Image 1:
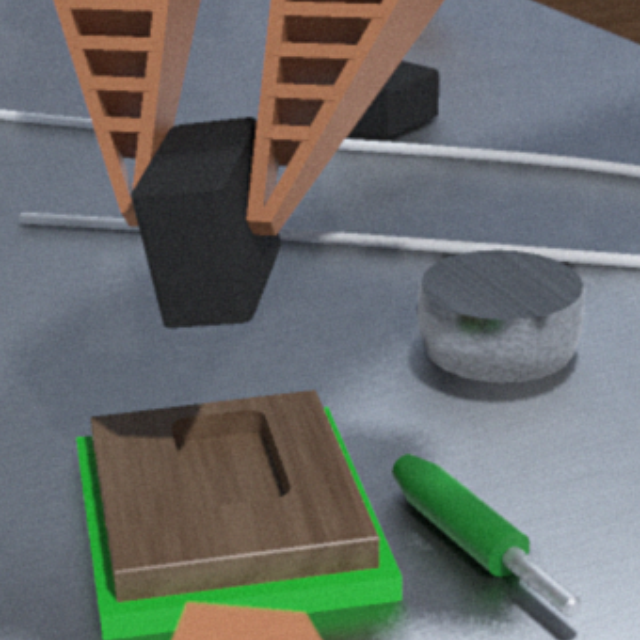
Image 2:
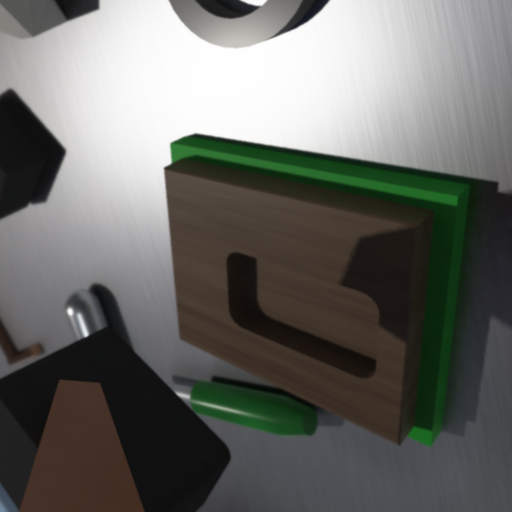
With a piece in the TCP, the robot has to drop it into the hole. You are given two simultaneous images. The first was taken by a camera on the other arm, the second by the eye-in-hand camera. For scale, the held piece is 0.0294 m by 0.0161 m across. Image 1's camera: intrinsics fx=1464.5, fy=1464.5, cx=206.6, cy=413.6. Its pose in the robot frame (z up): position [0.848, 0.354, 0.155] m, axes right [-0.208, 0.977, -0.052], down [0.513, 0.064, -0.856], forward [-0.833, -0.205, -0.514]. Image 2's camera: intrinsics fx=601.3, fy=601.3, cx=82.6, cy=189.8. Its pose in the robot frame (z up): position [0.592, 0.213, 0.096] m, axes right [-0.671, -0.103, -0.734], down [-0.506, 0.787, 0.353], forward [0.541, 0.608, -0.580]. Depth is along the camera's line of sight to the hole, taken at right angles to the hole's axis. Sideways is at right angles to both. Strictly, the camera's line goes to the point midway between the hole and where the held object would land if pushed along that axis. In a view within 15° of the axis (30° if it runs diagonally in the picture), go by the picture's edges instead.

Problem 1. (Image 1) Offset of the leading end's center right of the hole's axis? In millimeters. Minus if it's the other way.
0.8
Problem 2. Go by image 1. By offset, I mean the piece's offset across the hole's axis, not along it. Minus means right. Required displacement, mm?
0.8 mm
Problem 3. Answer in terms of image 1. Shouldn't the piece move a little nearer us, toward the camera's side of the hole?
No
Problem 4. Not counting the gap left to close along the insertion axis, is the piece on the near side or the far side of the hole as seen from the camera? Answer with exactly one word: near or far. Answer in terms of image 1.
near
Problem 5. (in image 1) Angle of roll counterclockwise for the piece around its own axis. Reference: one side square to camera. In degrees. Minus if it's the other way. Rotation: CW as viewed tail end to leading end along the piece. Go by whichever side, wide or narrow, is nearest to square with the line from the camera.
-18
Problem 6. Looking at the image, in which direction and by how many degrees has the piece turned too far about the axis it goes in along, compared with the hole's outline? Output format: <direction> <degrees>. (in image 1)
clockwise 22
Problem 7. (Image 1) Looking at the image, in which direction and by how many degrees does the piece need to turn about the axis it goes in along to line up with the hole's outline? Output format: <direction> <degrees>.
counterclockwise 22
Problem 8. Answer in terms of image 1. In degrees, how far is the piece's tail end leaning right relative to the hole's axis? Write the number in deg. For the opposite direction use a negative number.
-9
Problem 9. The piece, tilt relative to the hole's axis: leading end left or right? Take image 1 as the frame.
Right
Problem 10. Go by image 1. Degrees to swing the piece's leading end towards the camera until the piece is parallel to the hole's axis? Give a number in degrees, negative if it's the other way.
1
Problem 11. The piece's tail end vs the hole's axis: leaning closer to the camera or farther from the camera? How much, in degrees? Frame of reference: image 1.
Closer, 1 degree
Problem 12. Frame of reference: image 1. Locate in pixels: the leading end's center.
[224, 284]
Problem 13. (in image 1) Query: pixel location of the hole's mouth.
[228, 455]
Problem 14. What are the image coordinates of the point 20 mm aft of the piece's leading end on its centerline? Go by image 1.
[201, 181]
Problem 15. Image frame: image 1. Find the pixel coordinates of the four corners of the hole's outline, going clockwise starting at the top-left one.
[168, 419], [262, 407], [294, 495], [190, 509]
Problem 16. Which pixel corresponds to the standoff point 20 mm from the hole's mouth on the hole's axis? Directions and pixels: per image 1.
[223, 365]
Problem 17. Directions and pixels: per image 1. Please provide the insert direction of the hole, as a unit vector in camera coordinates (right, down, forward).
[0.05, 0.86, 0.51]
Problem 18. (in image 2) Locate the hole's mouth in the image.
[295, 312]
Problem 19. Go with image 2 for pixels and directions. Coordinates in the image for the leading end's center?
[151, 412]
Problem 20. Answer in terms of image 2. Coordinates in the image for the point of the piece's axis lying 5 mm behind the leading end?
[130, 426]
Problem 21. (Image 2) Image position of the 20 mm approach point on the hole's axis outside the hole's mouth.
[237, 363]
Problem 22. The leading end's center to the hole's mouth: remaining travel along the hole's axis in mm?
38.6 mm
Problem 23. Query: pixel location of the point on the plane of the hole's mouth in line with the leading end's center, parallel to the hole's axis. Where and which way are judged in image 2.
[276, 306]
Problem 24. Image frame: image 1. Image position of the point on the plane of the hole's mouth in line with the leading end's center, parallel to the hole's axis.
[233, 467]
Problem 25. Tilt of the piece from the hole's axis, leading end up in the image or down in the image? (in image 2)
Down
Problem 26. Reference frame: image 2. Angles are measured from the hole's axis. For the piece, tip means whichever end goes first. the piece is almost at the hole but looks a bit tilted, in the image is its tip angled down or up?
its tip is angled down.
